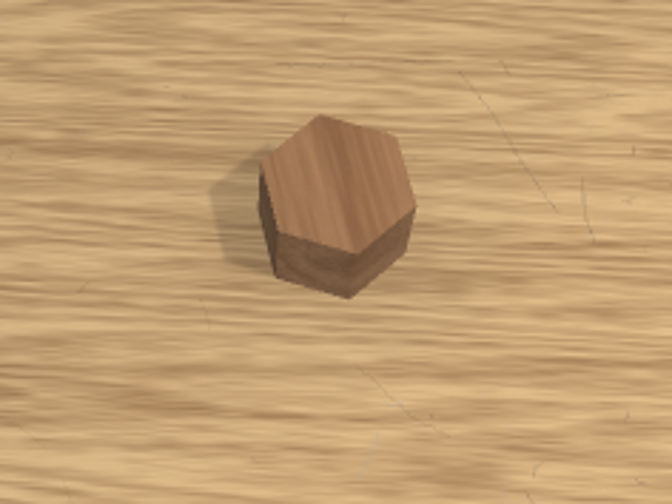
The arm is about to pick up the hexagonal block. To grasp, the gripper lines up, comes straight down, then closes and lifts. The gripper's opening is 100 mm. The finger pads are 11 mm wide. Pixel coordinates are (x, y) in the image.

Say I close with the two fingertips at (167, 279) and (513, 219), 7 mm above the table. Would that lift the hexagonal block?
Yes.
